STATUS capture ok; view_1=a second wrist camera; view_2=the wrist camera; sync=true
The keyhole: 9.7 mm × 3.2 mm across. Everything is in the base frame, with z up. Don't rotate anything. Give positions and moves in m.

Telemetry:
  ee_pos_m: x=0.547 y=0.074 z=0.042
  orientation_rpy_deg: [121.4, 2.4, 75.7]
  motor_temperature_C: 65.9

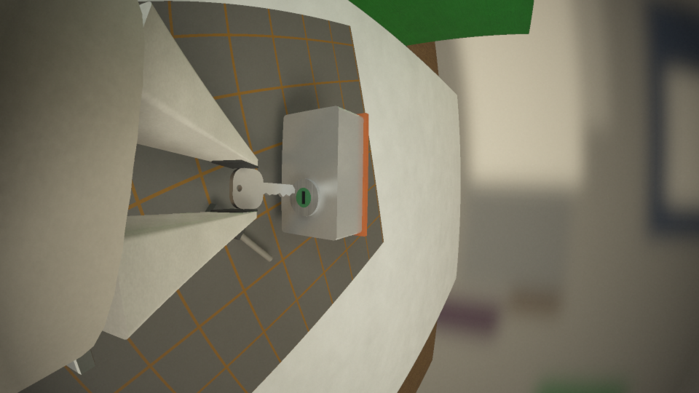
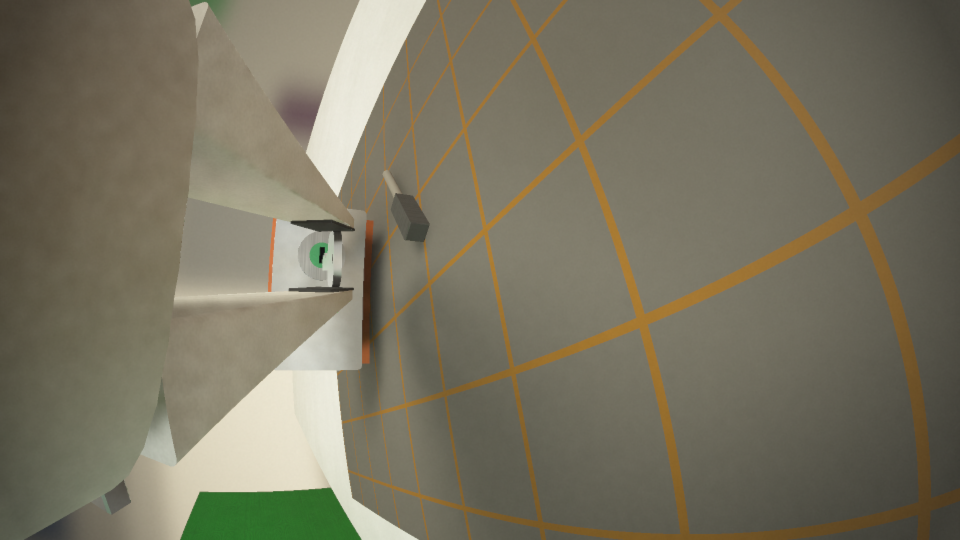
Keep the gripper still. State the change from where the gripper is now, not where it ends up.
x=0.000 y=0.000 z=0.000
